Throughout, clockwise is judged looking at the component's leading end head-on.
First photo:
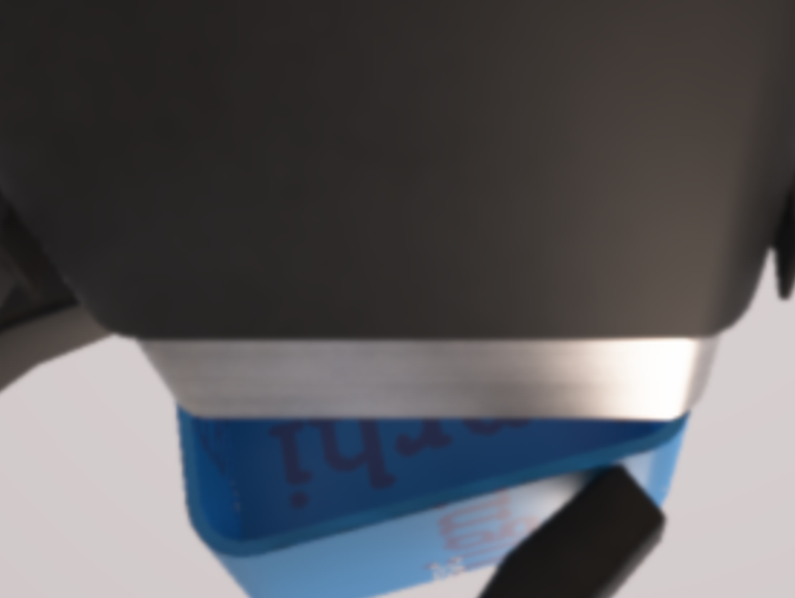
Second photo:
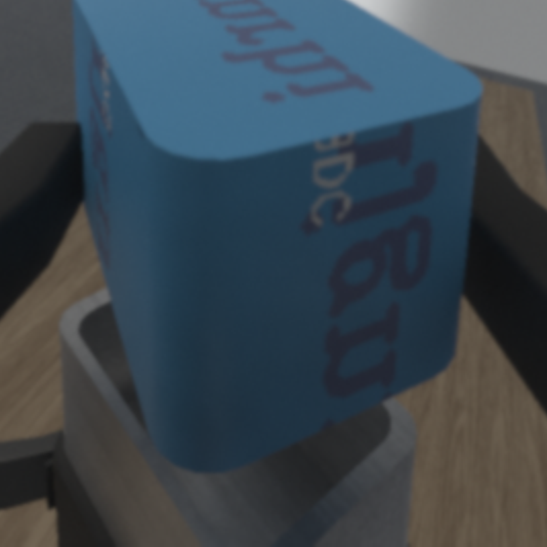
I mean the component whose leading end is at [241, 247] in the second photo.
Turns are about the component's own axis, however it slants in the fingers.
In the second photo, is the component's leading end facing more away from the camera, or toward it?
away
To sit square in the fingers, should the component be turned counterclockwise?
yes
